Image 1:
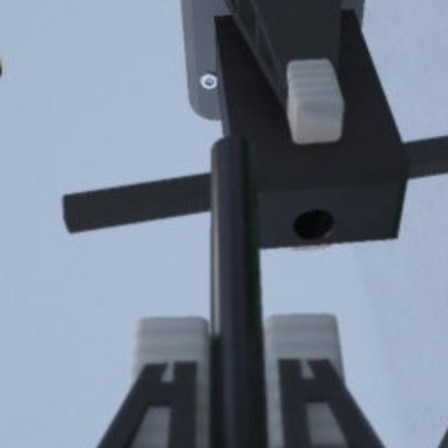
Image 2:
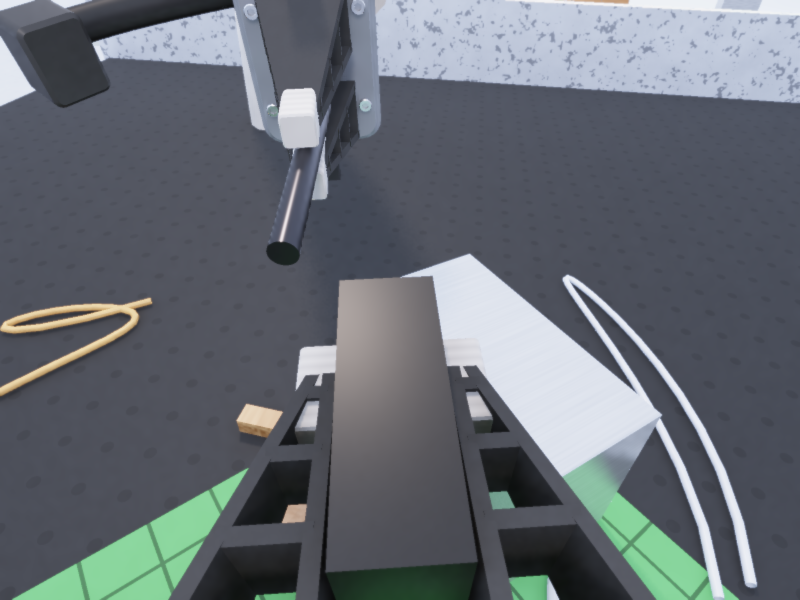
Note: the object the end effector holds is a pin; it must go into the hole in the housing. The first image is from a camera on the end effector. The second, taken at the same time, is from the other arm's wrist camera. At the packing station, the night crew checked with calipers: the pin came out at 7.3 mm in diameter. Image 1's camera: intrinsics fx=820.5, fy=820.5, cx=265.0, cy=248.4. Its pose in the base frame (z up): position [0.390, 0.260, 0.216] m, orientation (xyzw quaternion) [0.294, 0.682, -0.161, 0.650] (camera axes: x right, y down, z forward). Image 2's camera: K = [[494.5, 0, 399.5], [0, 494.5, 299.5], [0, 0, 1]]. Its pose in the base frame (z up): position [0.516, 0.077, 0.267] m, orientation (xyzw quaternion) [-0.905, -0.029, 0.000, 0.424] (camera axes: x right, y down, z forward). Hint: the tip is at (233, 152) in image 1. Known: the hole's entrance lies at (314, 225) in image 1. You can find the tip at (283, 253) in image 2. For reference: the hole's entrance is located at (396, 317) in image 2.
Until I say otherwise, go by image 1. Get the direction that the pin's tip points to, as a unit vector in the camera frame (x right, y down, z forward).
[-0.04, -0.76, 0.64]
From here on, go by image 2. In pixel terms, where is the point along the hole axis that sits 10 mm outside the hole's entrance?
(394, 288)
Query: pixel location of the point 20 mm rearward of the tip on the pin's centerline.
(296, 198)
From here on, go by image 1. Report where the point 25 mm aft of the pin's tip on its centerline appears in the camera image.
(235, 271)
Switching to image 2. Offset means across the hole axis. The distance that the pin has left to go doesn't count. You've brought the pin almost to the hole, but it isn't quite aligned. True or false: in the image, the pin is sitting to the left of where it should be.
True
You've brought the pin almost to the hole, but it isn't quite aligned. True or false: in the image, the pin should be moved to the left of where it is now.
False
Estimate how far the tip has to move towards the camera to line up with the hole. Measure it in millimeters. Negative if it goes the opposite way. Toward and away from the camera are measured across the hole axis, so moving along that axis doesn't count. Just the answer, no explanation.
-12
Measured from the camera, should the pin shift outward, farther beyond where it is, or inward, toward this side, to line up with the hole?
Outward
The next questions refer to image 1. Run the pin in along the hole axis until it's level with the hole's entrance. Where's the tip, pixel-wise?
(229, 128)
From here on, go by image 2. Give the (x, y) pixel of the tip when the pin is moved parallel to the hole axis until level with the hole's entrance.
(279, 272)
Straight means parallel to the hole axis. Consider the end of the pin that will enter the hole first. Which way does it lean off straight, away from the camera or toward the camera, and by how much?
Away from the camera, 4.7°
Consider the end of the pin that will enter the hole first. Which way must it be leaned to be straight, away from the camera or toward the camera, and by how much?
Toward the camera, 4.7°
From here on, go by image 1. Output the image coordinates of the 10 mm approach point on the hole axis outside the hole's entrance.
(322, 263)
